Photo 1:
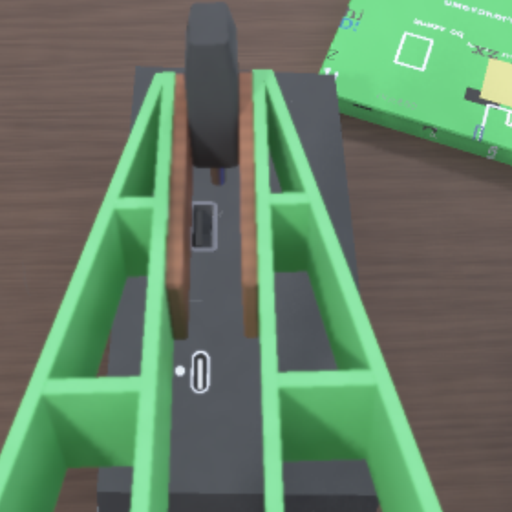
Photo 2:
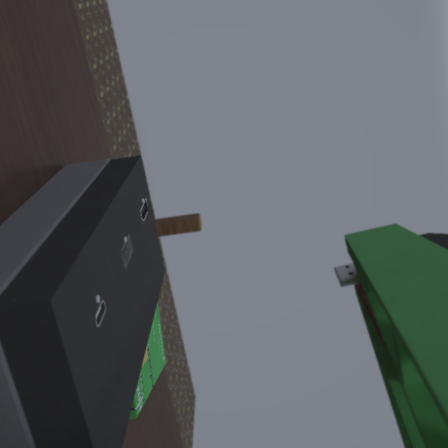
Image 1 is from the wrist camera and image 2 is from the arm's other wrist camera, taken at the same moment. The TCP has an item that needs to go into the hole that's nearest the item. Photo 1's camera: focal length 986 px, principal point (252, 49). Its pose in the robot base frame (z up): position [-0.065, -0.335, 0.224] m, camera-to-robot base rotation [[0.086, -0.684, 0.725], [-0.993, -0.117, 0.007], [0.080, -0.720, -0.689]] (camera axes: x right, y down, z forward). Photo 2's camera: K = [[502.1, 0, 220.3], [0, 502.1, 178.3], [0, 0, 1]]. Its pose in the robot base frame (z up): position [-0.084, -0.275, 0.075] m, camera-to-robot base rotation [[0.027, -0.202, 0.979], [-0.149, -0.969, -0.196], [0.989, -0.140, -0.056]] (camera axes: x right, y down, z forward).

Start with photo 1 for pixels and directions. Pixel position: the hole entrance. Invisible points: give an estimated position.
(200, 371)
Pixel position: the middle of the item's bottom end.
(218, 167)
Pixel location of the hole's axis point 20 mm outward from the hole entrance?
(204, 321)
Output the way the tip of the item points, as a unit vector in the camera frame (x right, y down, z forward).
[0.02, 0.72, 0.69]
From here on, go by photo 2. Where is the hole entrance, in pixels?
(100, 313)
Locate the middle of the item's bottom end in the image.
(337, 277)
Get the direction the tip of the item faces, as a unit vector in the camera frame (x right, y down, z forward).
[-0.97, 0.23, 0.08]
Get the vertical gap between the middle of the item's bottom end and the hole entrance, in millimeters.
63.1
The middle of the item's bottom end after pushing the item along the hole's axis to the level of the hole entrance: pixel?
(103, 307)
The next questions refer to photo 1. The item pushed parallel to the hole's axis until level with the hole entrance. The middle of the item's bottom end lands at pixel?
(202, 357)
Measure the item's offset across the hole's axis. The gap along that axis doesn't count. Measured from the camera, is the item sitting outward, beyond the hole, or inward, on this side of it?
Outward
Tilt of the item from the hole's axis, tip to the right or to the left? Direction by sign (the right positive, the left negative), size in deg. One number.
5.7
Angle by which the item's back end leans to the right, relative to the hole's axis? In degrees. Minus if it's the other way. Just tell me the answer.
-5.7
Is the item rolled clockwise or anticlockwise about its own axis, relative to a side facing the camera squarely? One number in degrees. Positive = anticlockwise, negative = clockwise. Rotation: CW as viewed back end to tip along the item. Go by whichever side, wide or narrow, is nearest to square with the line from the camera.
-3.2
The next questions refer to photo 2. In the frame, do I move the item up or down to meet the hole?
down
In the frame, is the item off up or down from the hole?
up
